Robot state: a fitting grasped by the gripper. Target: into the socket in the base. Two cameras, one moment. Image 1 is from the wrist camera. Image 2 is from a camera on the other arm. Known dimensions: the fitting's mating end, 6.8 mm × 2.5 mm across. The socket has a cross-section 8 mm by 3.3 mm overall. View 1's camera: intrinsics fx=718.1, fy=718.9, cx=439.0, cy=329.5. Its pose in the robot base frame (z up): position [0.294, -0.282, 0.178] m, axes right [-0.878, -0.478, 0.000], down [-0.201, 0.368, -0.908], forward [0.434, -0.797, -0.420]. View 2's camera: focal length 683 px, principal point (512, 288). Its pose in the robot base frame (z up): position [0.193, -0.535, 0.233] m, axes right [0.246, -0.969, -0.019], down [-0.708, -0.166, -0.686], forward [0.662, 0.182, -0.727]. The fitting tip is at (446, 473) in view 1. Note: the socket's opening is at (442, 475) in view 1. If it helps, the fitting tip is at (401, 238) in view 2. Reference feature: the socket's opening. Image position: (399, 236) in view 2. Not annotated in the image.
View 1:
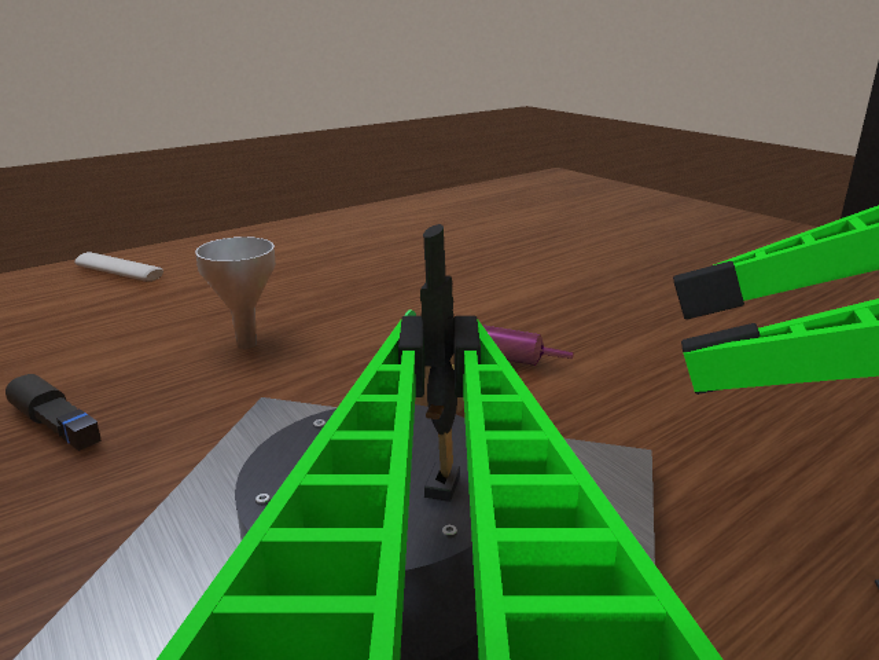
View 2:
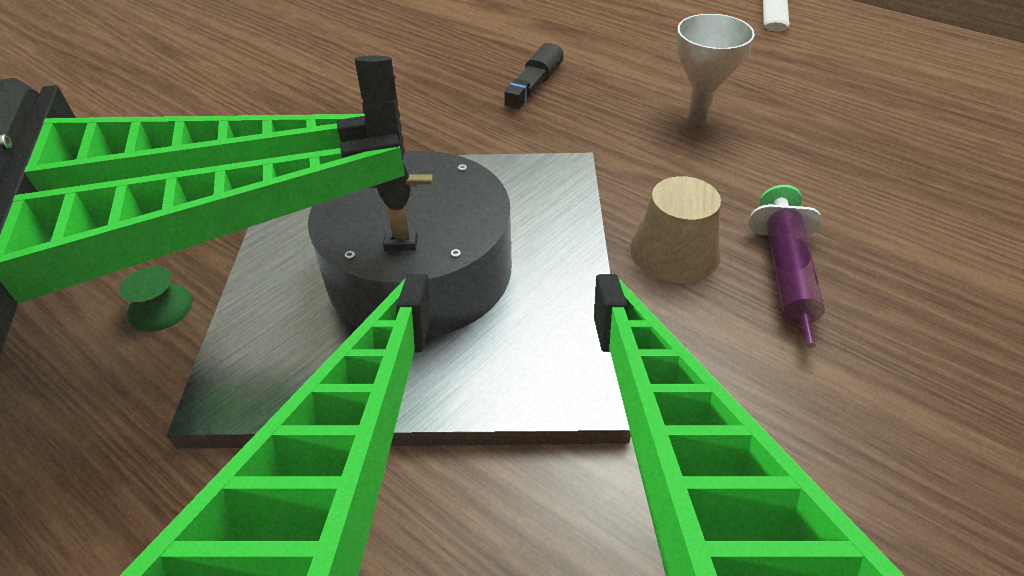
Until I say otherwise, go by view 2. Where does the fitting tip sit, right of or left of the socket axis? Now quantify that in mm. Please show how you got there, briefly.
Bottom at (401, 238), socket at (399, 236)
Gap along the axis ≈ 0.2 mm
Pushed straight in, it lands at (401, 238)
Its miss has a component of 1.6 px right
Scale that way ≈ 2.52 px/mm
Offset = 1.6 / 2.52 = 0.6 mm
Answer: Right, 0.6 mm
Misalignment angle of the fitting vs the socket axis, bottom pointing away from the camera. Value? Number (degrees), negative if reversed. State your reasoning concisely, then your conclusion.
If it were straight, the fitting would be seen about 48° from end-on
It's seen about 51° from end-on
Its top leans 51 - 48 = 3° farther from the camera, so its bottom points closer to the camera
Answer: -3
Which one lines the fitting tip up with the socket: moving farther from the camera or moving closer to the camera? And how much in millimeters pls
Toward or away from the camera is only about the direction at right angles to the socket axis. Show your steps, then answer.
View 2: bottom at (401, 238), socket at (399, 236)
View 1: bottom at (446, 473), socket at (442, 475)
Let g be the gap along the axis, d the offset away from view 2's camera, and s the offset to the right in view 2
s ≈ 0.6 mm
In view 2 it looks -0.7 mm out along the axis: 0.75 g + 0.66 d = -0.7
In view 1 it looks 1.3 mm across the axis (right is positive): -1.0 d + 0.01 s = 1.3
Solving: g = 0.2 mm, d = -1.3 mm
Answer: Farther, 1.3 mm
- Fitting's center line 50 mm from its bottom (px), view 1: (438, 320)
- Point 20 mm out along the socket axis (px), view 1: (442, 418)
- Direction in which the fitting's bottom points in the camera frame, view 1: [0.05, 0.91, 0.40]
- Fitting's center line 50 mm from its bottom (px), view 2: (383, 127)
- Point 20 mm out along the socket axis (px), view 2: (392, 197)
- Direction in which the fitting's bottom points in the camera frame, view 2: [0.01, 0.72, 0.69]
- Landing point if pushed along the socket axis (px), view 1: (446, 474)
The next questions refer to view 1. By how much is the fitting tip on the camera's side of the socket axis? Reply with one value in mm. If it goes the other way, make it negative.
-0.6
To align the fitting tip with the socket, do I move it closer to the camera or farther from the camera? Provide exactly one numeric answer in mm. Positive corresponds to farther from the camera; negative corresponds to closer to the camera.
-0.6
